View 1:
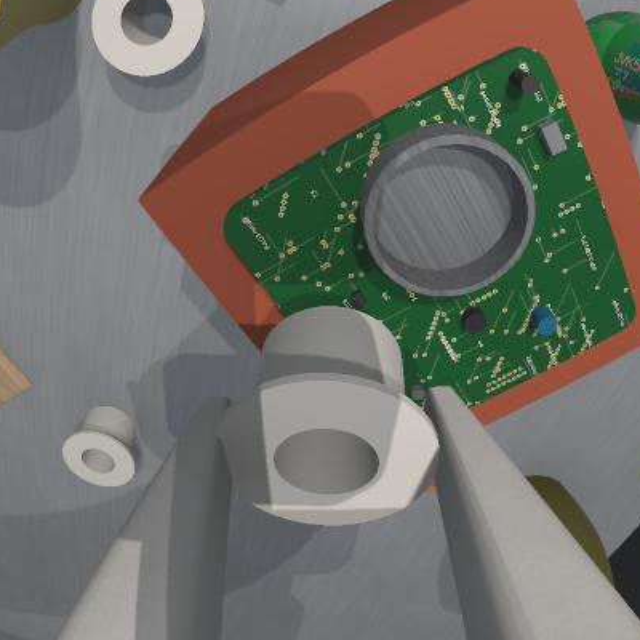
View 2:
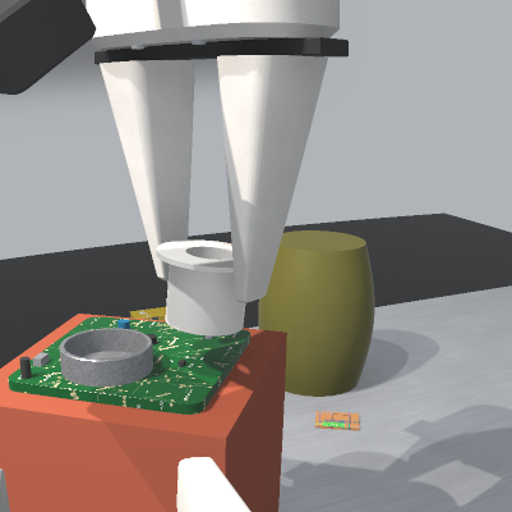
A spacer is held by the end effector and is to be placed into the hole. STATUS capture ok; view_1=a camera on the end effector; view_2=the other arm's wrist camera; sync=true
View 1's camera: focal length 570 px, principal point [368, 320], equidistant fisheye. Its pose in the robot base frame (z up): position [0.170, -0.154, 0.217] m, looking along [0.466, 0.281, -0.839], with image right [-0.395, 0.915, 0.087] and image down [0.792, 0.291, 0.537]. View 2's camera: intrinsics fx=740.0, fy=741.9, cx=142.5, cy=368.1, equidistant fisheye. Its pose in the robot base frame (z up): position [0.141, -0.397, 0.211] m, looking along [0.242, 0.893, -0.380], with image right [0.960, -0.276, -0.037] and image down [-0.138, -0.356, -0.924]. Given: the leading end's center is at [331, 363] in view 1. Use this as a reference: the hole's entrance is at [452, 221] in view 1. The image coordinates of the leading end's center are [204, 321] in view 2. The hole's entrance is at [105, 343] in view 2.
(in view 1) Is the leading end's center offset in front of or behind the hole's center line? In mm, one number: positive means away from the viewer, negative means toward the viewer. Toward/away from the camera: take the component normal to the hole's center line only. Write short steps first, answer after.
View 1: leading end at [331, 363], hole at [452, 221]
View 2: leading end at [204, 321], hole at [105, 343]
Let g be the gap along the axis, d the offset away from view 1's camera, and s the offset to the right in view 1
s ≈ -34.4 mm
In view 1 it looks 14.9 mm out along the axis: 0.44 g + 0.85 d + 0.27 s = 14.9
In view 2 it looks 6.5 mm out along the axis: 0.94 g + 0.26 d + 0.23 s = 6.5
Solving: g = 8.7 mm, d = 23.9 mm
Final answer: 23.9
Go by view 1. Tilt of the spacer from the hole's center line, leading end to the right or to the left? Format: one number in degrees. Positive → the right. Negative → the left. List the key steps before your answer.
Leading end at [331, 363]
20 mm back along its center line: [328, 427]
If it were straight, that would be at [335, 422]
The difference has a component of 8.3 px to the left
At about 4.82 px/mm, that's 8.3 / 4.82 = 1.7 mm
Its back end leans asin(1.7 / 20) = 5° that way, so its leading end points to the right
Final answer: 5
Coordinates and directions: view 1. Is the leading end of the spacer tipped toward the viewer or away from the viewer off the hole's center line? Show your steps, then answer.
Leading end at [331, 363]
20 mm back along its center line: [328, 427]
If it were straight, that would be at [335, 422]
The difference has a component of 3.5 px away from the viewer
At about 3.63 px/mm, that's 3.5 / 3.63 = 1.0 mm
Its back end leans asin(1.0 / 20) = 3° that way, so its leading end points toward the viewer
Final answer: toward
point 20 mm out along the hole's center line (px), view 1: [475, 261]
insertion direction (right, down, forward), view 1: [-0.09, -0.54, 0.84]
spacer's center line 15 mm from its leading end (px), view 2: [207, 287]
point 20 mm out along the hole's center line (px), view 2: [103, 298]
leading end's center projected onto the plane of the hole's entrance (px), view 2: [204, 341]
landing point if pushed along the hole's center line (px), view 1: [330, 342]
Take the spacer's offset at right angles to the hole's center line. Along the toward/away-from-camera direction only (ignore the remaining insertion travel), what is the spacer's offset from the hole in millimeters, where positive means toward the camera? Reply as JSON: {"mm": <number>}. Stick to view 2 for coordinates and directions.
{"mm": 1.9}
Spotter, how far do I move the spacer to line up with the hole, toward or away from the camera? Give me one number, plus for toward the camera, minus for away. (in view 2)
-1.9 mm
